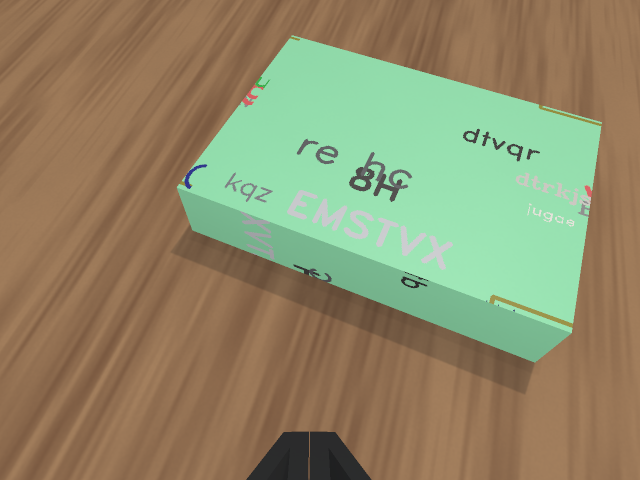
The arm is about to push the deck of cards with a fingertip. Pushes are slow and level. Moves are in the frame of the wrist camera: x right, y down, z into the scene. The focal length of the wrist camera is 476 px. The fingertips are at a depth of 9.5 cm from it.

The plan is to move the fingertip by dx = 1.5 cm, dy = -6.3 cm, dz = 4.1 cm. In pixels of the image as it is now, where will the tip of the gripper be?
(363, 162)

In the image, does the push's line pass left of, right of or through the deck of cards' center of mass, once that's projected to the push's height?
Left of it

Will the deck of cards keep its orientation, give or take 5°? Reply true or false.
false

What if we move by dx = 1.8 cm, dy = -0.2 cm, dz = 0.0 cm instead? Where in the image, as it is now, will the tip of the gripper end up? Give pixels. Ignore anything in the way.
(400, 433)

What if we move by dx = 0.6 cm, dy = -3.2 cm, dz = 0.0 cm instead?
(338, 285)
